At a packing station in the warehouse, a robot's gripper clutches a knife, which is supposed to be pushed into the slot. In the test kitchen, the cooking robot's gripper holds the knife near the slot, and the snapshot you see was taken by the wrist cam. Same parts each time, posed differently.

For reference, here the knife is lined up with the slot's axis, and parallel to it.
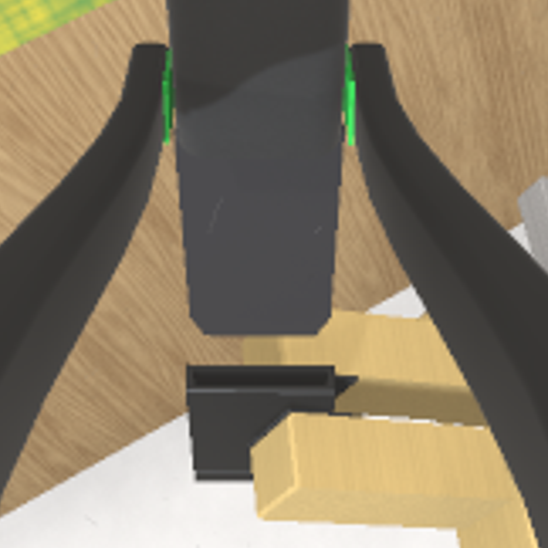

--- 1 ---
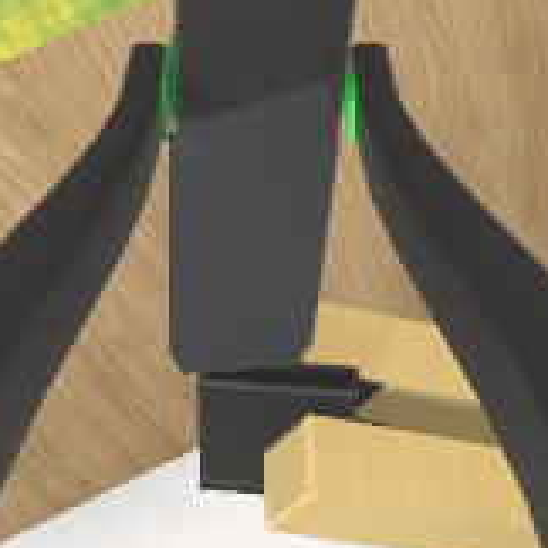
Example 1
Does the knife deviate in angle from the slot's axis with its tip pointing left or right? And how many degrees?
1° left
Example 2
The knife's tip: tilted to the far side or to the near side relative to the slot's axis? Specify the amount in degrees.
3° to the near side
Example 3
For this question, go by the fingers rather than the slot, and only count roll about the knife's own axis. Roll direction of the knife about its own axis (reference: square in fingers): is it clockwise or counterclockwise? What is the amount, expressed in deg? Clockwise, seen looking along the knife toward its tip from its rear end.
7° counterclockwise
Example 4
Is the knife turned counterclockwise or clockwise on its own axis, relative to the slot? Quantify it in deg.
10° counterclockwise
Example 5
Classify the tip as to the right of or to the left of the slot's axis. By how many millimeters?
7 mm left
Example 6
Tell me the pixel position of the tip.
(239, 368)

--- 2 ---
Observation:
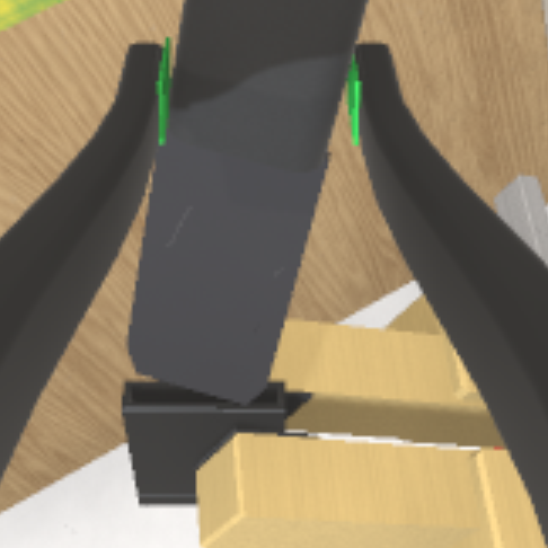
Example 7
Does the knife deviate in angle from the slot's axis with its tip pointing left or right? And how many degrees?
10° left
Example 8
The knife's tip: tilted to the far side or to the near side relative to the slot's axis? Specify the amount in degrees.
7° to the near side
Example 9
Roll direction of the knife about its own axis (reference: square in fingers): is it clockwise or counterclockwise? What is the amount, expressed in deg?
11° clockwise
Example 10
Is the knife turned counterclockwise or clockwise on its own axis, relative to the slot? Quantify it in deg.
12° clockwise
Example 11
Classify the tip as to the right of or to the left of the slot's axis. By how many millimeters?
2 mm left
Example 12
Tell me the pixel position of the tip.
(191, 387)

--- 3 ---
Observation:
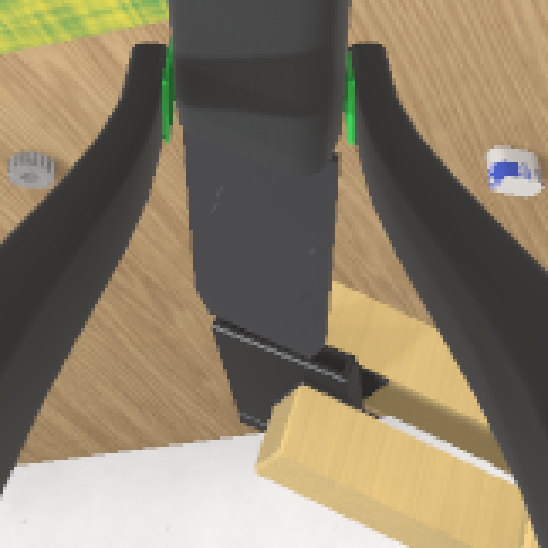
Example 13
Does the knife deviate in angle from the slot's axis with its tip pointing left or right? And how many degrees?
6° left
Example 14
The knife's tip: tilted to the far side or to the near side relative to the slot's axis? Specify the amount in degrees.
2° to the far side
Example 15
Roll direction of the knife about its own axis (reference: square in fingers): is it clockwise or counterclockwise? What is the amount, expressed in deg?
24° clockwise
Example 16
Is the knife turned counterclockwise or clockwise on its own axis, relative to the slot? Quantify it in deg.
0°
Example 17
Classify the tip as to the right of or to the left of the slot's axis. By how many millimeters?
4 mm left
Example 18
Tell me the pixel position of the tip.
(260, 333)

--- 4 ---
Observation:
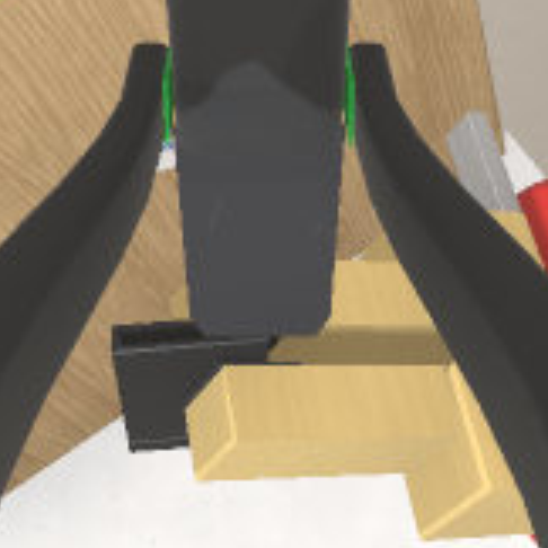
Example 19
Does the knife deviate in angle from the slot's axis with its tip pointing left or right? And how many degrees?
0°
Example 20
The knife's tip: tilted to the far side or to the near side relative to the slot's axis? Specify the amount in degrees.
0°
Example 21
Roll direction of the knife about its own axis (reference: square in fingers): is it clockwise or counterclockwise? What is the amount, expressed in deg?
0°
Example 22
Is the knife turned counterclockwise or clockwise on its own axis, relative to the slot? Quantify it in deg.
5° clockwise
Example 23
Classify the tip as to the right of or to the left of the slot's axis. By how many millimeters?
13 mm right
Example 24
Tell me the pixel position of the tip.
(260, 333)

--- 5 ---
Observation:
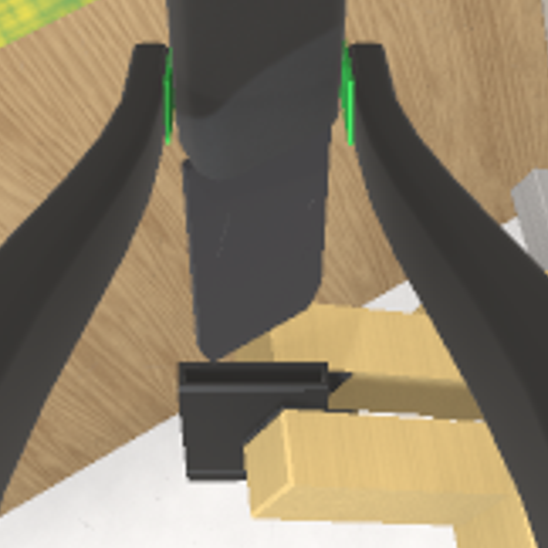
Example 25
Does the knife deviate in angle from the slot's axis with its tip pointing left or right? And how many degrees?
0°
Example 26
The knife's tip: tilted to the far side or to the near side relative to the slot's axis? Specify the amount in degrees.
0°
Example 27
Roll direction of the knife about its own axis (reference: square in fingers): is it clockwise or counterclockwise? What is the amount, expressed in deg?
30° counterclockwise
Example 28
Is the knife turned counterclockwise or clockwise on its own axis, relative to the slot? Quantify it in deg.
30° counterclockwise
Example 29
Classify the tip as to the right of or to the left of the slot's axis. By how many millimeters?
1 mm right
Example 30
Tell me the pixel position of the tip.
(260, 333)

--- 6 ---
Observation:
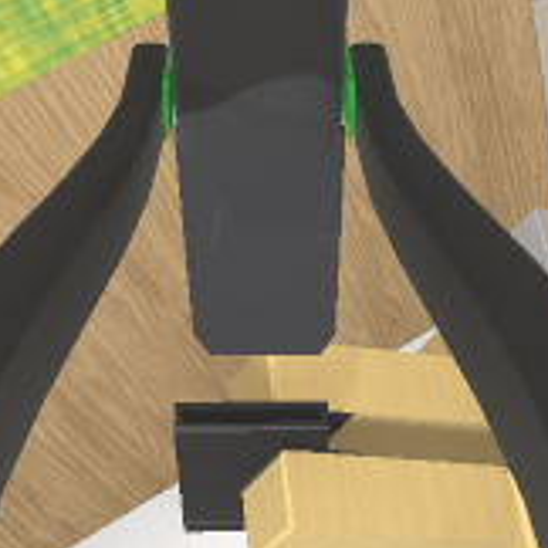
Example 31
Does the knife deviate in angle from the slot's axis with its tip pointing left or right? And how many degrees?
1° right
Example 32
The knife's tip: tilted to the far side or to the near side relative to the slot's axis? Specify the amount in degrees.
0°
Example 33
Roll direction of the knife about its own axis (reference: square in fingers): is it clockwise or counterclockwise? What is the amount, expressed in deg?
0°
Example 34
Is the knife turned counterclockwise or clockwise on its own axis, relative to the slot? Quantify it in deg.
1° clockwise
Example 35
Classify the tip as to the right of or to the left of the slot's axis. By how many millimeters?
3 mm right
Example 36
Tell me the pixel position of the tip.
(264, 352)

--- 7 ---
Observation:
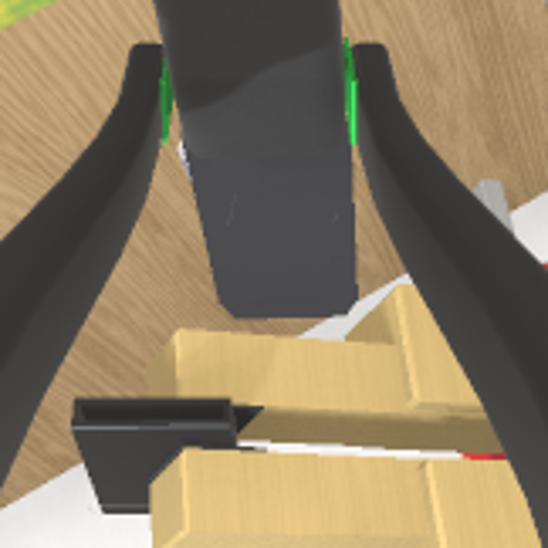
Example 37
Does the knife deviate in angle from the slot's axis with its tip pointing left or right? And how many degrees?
2° right
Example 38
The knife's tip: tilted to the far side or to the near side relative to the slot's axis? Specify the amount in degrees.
1° to the far side
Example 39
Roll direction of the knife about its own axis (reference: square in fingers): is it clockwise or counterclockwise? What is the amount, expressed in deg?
0°
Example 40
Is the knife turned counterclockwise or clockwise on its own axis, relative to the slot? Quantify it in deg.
0°
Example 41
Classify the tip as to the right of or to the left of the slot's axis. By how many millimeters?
27 mm right
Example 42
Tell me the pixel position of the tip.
(290, 315)
